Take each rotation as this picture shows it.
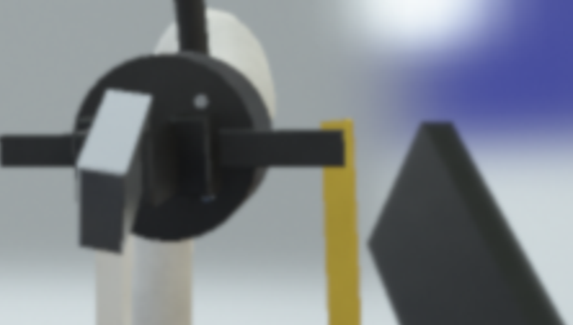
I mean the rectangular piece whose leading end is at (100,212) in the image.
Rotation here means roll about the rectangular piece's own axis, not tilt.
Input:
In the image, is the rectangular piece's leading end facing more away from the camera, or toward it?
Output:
Toward
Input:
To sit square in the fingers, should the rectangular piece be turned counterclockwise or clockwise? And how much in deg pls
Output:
Counterclockwise, 13 deg
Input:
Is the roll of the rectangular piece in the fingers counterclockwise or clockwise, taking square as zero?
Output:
Clockwise
